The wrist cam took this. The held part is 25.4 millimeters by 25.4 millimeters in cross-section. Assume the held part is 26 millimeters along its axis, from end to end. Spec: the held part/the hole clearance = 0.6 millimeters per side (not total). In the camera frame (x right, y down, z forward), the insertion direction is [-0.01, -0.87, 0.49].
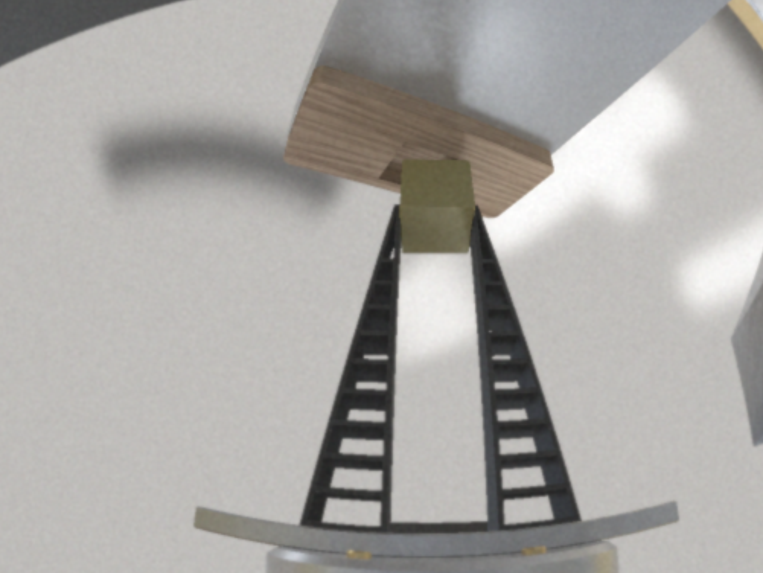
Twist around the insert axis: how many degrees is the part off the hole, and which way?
27°, counterclockwise
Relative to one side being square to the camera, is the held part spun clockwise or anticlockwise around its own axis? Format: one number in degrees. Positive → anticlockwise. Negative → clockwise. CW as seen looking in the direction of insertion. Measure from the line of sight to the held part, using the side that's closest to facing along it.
-3
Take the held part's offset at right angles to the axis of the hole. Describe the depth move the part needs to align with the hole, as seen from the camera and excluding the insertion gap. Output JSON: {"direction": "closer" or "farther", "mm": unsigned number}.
{"direction": "farther", "mm": 2.9}
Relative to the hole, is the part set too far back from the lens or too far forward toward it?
Too far forward toward the lens, 2.9 mm.
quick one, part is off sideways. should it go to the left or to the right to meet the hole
to the left
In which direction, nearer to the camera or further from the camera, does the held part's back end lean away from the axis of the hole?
nearer
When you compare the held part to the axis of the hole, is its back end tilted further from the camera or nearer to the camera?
nearer
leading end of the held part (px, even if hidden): (435, 184)
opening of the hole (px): (419, 169)
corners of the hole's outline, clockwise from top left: (404, 141), (463, 161), (432, 194), (378, 178)
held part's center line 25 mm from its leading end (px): (436, 230)
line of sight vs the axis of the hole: 52 degrees
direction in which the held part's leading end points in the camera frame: [0.00, -0.74, 0.67]
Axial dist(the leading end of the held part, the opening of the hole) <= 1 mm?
no
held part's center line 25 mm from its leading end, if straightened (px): (436, 239)
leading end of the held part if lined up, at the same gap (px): (420, 188)
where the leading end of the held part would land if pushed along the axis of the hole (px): (434, 165)
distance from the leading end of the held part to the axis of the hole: 6.7 mm
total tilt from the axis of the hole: 13 degrees
